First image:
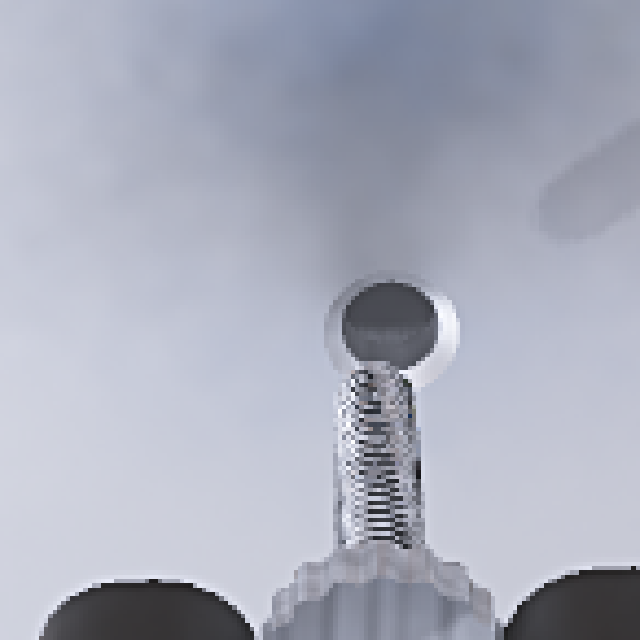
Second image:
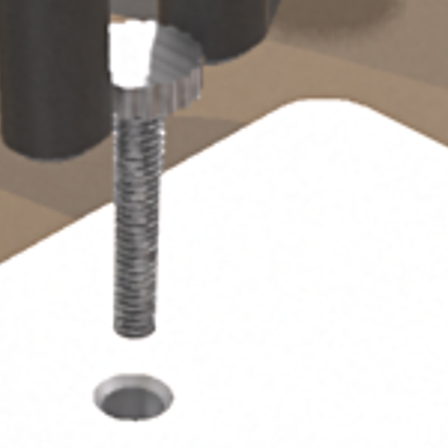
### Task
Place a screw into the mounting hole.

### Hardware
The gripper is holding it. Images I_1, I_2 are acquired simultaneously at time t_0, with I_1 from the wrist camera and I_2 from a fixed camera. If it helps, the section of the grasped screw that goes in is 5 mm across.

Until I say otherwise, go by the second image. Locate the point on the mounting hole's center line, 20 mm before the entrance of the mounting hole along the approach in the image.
(136, 237)
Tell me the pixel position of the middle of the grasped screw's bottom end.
(134, 328)
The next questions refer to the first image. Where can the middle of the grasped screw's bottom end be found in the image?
(375, 397)
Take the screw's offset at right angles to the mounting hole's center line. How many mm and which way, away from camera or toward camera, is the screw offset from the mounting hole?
1 mm away from the camera.
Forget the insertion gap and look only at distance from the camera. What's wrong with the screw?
Too far from the camera.
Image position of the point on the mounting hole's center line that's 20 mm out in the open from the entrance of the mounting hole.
(397, 472)
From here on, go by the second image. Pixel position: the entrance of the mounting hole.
(133, 396)
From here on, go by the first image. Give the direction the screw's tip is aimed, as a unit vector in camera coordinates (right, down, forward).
[-0.04, -0.51, 0.86]
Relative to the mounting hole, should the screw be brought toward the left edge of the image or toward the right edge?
It should be brought toward the right edge.
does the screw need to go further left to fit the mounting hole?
no
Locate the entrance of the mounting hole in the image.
(391, 334)
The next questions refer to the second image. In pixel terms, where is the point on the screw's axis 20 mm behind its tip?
(138, 164)
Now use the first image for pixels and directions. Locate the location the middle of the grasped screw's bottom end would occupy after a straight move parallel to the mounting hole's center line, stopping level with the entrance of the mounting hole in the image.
(373, 347)
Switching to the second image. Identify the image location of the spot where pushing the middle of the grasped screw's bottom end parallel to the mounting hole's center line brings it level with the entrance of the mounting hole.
(133, 388)
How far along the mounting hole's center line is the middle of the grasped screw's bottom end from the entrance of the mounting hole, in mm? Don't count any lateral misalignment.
8 mm
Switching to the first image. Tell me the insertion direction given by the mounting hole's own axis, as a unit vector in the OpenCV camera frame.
[-0.04, -0.51, 0.86]
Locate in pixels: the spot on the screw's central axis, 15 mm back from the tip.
(378, 510)
